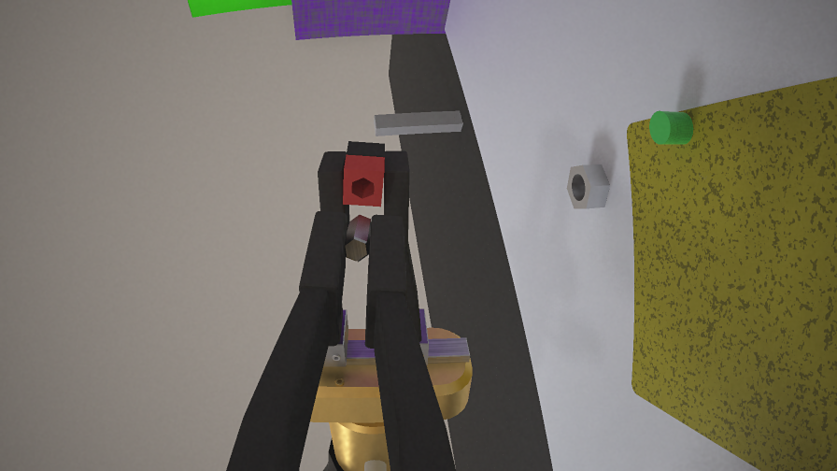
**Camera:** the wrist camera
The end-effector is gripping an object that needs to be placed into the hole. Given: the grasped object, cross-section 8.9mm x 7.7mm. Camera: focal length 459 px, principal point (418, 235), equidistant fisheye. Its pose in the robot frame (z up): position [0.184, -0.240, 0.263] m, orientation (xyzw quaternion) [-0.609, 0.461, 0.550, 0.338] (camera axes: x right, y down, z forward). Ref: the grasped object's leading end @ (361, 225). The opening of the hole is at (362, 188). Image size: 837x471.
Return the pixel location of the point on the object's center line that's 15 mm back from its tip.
(358, 239)
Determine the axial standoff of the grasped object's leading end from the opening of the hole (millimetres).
20.7
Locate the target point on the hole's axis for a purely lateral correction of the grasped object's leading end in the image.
(360, 220)
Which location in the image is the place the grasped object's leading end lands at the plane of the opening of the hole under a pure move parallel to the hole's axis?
(363, 193)
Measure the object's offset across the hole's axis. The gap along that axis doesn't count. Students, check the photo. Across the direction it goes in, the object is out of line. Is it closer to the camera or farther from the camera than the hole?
Farther
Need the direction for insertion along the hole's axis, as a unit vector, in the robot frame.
[0.33, 0.93, -0.14]
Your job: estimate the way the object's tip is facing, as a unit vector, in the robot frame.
[-0.02, 0.99, -0.14]
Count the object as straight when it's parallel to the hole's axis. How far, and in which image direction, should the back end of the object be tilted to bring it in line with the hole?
3° to the right
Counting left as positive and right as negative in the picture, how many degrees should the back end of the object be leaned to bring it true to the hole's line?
-3°
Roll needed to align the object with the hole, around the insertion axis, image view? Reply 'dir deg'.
cw 12
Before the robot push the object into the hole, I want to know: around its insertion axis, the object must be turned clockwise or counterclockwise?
Clockwise
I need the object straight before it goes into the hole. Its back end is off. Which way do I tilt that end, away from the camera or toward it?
Away from the camera.
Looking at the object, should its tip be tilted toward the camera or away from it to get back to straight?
toward
